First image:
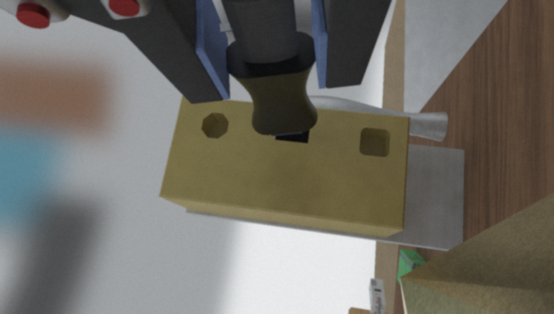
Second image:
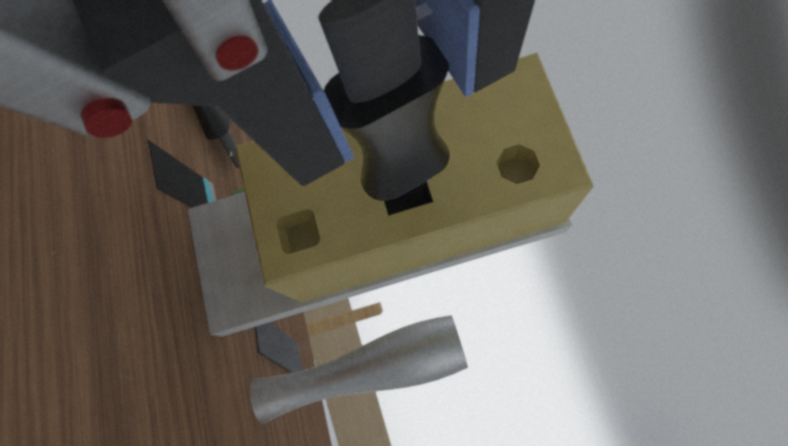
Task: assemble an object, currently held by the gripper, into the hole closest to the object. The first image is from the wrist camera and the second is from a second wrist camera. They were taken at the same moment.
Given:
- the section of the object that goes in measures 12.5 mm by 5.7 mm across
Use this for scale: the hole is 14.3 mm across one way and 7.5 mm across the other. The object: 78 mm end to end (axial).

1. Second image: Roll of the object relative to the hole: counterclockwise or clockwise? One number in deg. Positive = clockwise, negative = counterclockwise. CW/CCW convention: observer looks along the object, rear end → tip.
-13
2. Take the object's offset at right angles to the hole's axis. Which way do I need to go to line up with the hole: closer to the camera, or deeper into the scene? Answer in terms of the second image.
Closer to the camera.
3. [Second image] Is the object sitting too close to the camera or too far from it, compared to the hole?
Too far
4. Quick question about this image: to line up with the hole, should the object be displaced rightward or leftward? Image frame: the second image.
It should be displaced leftward.
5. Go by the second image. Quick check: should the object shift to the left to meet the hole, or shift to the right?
It should shift to the left.
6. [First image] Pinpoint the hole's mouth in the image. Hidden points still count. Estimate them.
[292, 133]
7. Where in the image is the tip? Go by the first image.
[286, 128]
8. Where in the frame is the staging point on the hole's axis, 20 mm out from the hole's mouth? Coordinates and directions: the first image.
[289, 115]
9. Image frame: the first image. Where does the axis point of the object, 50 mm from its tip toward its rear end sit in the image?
[272, 64]
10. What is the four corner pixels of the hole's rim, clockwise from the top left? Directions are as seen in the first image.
[277, 123], [310, 127], [308, 143], [274, 139]
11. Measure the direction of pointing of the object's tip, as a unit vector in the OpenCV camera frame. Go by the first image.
[0.11, 0.28, 0.95]
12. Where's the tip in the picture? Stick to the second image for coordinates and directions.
[408, 180]
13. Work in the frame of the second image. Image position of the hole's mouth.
[407, 197]
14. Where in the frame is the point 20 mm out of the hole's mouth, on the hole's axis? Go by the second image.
[401, 174]
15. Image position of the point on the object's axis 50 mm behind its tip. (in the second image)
[388, 93]
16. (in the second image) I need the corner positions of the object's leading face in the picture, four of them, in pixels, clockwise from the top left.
[385, 183], [421, 163], [431, 178], [394, 198]
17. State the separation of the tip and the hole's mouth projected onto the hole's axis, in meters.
0.0098 m
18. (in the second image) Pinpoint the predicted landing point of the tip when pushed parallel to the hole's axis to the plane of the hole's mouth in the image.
[410, 191]
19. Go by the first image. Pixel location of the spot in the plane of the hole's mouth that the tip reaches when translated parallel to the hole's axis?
[288, 136]
